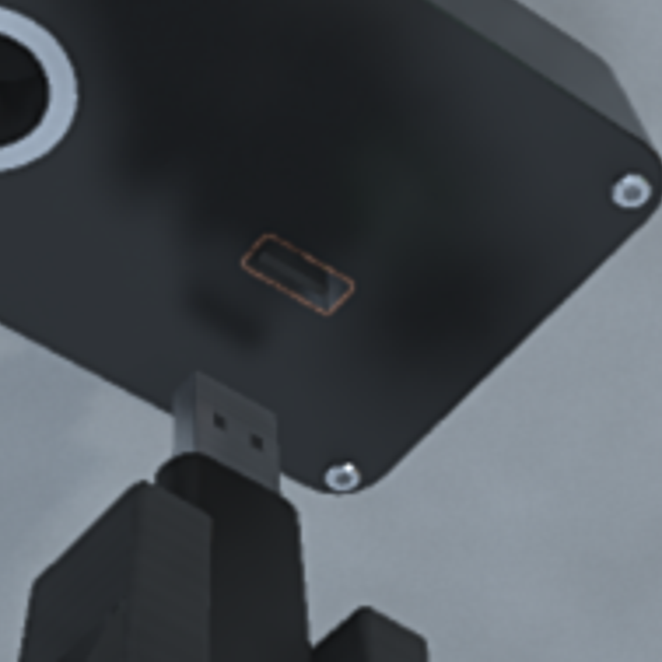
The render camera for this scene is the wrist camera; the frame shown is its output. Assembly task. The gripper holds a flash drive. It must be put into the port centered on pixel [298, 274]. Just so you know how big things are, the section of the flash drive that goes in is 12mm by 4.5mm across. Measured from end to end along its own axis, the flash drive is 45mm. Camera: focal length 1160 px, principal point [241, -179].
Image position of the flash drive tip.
[224, 402]

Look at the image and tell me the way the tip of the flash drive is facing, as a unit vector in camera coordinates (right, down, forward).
[-0.04, -0.36, 0.93]

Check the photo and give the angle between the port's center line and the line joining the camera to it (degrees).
42°

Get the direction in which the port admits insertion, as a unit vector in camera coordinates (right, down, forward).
[0.00, -0.35, 0.94]

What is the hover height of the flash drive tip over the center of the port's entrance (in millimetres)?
6 mm

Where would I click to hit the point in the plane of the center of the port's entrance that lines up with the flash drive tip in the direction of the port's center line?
[225, 360]

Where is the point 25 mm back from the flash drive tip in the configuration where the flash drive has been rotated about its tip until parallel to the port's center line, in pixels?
[221, 612]

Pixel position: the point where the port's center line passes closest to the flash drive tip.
[300, 313]

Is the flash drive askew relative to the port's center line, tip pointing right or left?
Left

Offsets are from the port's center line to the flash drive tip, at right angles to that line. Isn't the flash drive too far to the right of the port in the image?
No

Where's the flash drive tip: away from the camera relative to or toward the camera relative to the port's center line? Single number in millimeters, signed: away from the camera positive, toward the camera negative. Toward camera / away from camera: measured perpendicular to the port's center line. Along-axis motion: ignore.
13

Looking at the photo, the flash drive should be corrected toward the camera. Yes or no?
Yes

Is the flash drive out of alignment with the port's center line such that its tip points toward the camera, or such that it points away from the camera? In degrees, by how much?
Toward, 1°

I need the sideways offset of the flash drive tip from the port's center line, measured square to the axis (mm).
16 mm
